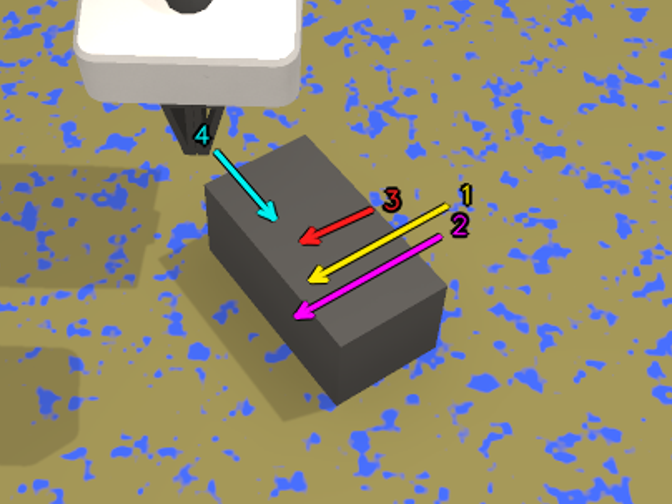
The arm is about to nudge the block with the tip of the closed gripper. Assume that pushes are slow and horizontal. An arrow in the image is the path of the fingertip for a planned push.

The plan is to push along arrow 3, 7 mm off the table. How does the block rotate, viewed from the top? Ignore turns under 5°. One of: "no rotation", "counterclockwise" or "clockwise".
counterclockwise
